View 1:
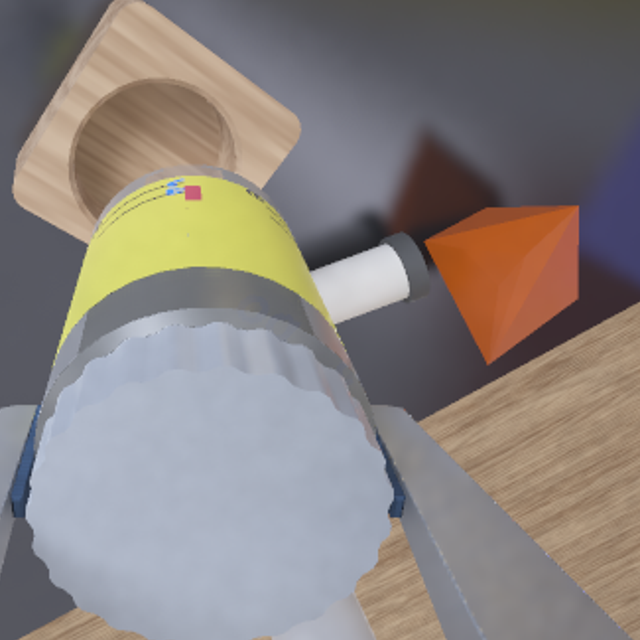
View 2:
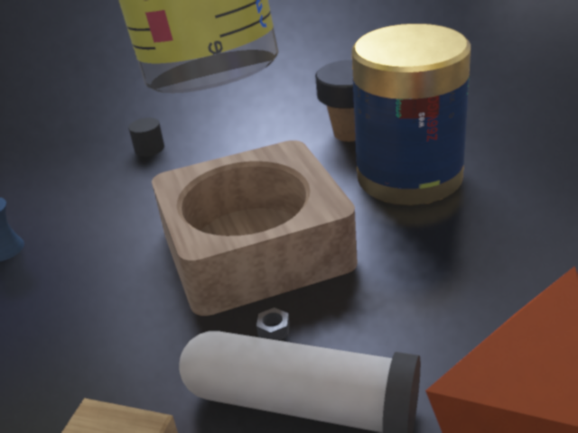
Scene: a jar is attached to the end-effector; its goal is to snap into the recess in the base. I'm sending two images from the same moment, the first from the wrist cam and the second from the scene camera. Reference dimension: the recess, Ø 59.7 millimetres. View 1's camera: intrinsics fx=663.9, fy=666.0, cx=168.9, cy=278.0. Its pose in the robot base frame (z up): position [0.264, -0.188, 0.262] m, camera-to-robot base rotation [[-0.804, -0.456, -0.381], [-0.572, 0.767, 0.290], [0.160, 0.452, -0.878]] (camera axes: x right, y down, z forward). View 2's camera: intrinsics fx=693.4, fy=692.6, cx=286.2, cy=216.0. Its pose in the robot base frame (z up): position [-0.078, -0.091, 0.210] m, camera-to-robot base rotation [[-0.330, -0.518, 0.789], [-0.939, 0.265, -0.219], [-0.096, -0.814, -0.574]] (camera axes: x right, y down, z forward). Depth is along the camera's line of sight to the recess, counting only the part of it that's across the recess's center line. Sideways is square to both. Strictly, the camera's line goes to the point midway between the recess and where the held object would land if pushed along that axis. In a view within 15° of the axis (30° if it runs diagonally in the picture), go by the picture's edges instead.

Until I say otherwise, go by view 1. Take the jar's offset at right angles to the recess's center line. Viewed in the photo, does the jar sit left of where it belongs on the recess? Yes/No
Yes
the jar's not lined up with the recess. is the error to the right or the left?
to the left
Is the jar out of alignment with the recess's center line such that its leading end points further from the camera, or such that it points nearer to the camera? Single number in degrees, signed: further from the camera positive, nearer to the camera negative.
+6
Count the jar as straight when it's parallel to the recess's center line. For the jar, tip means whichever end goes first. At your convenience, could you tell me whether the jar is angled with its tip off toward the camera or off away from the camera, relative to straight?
Away
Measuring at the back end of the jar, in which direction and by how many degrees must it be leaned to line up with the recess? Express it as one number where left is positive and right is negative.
-8°
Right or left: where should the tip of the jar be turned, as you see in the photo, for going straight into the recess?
left
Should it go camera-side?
Yes.
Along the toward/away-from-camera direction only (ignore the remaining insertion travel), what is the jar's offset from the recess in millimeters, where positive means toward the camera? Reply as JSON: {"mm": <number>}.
{"mm": -5}
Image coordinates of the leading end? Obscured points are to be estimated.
[190, 262]
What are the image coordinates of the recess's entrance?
[157, 168]
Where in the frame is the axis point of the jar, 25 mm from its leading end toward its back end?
[193, 302]
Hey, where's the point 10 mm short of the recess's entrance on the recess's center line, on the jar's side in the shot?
[161, 177]
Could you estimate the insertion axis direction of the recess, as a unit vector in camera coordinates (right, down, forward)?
[-0.16, -0.45, 0.88]
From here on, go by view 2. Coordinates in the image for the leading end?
[212, 70]
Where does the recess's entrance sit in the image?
[243, 195]
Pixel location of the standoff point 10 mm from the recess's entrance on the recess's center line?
[240, 177]
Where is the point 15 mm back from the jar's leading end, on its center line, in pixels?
[203, 34]
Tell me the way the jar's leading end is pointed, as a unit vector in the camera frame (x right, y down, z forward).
[0.20, 0.87, 0.46]
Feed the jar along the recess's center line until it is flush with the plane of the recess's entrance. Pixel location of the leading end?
[234, 201]
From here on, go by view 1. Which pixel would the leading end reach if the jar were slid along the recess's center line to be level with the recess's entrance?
[156, 184]
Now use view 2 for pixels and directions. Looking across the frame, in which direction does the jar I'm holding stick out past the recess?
To the left.
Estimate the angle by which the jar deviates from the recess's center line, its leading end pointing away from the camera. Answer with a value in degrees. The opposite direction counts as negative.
-8
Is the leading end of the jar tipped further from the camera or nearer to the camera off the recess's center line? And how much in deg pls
8° nearer
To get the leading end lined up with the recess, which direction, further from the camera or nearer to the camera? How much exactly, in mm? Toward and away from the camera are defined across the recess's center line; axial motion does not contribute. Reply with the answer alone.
4 mm further
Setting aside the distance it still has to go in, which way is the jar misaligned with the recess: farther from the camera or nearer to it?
Nearer
